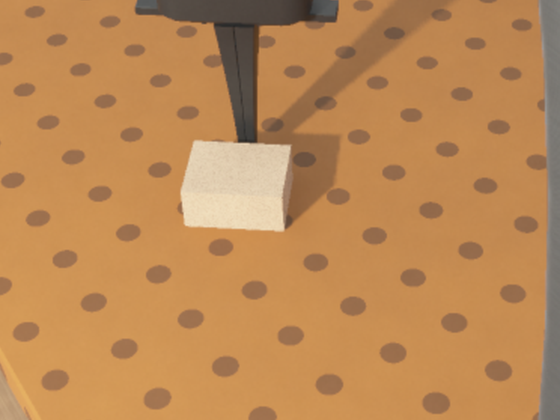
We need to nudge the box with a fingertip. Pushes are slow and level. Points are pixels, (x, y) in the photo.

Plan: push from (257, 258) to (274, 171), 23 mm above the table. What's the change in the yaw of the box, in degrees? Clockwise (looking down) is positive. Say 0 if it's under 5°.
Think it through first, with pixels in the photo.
In the photo, it goes mostly up.
The center of mass is at (238, 185). Projected to the push's height, it's at (237, 175).
The push's line passes right of the center of mass.
Pushing up, right of the center of mass, turns it counterclockwise.
Answer: -39
